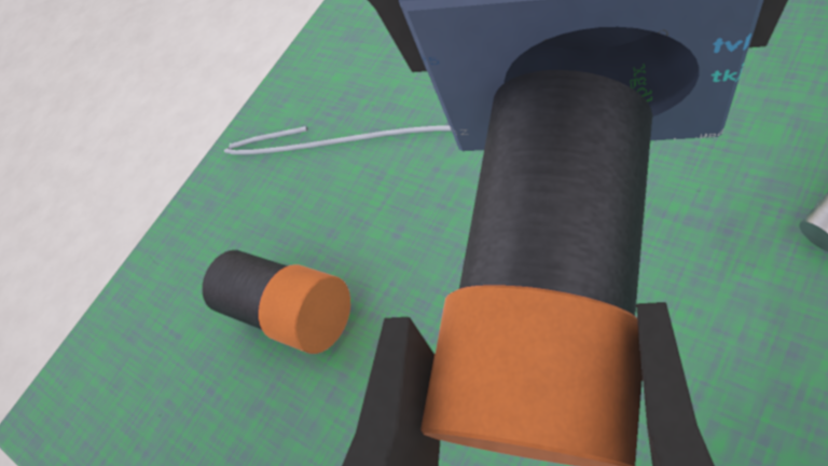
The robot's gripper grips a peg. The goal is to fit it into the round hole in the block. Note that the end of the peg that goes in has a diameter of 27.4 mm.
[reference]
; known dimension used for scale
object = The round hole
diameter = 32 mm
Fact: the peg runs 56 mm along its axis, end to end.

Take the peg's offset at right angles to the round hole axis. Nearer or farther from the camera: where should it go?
nearer
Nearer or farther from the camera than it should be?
farther
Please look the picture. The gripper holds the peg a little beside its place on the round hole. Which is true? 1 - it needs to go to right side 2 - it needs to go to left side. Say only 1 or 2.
1
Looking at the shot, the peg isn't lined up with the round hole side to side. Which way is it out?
Left
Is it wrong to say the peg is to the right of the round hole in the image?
Yes
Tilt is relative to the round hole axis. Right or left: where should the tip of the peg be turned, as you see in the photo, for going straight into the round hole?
left
